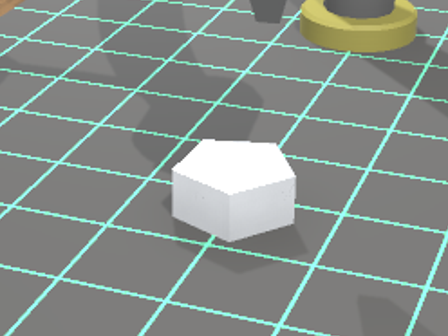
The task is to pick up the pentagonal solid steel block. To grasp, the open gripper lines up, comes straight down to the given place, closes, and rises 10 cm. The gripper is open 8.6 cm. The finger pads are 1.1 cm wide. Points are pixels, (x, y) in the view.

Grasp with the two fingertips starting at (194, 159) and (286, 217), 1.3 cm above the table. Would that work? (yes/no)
yes
